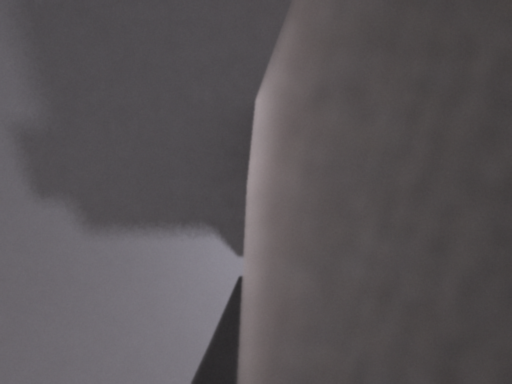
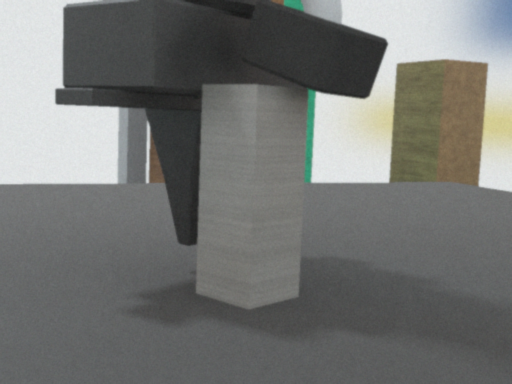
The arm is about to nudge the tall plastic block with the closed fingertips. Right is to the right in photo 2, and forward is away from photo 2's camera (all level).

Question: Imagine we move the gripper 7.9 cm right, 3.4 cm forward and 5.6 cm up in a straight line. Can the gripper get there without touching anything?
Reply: Yes
